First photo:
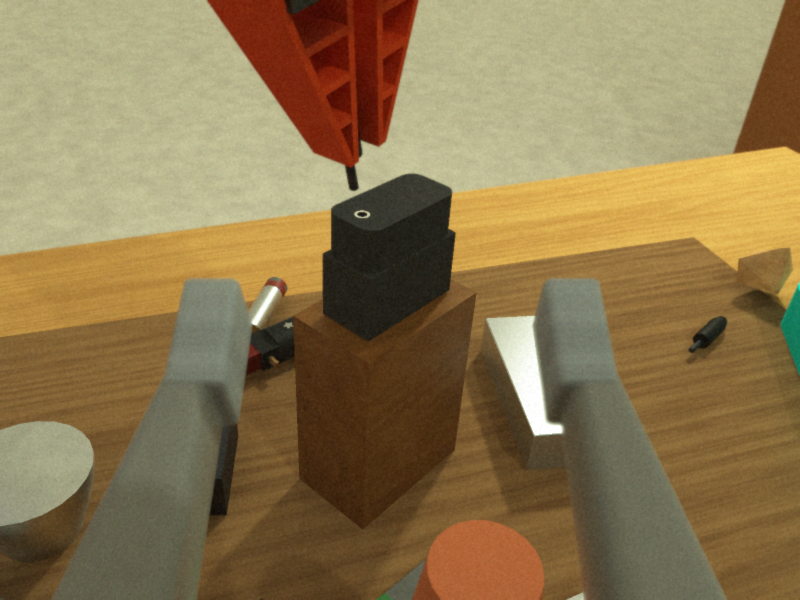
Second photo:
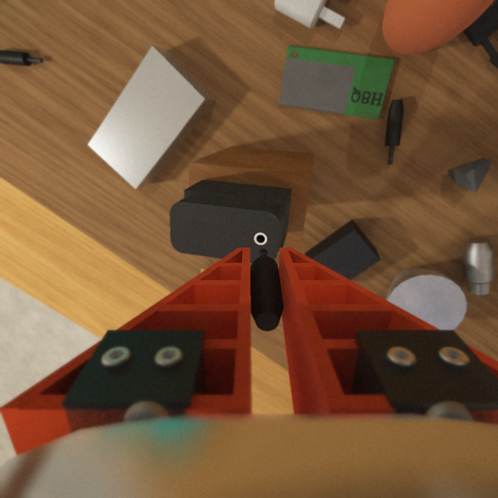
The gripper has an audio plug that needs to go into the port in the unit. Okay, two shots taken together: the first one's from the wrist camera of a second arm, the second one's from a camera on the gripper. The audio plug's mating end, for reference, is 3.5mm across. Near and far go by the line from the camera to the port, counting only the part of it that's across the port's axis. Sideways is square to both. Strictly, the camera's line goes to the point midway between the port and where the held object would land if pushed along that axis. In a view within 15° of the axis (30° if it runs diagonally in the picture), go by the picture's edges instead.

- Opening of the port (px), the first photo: (362, 214)
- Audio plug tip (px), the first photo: (354, 189)
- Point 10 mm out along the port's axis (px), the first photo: (362, 189)
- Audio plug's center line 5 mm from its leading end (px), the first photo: (352, 177)
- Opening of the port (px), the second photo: (260, 238)
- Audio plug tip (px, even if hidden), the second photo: (263, 251)
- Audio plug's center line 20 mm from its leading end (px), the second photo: (264, 277)
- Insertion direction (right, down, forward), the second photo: [0.20, -0.37, 0.91]
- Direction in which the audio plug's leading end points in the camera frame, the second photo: [0.01, -0.44, 0.90]
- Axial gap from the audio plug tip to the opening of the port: 10.7 mm
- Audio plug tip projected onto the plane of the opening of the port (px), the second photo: (267, 242)
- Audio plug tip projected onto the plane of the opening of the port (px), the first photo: (353, 215)
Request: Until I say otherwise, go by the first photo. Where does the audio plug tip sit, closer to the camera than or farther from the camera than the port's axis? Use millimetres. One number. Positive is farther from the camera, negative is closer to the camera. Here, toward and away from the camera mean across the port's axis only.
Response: -1.2
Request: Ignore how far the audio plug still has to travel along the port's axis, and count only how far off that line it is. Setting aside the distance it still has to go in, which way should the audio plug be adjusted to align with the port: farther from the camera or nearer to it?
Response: Farther
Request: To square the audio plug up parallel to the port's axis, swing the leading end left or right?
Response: Left
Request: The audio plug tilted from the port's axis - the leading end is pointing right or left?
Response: Right
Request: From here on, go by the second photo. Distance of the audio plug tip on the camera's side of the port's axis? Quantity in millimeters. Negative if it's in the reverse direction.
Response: -0.4
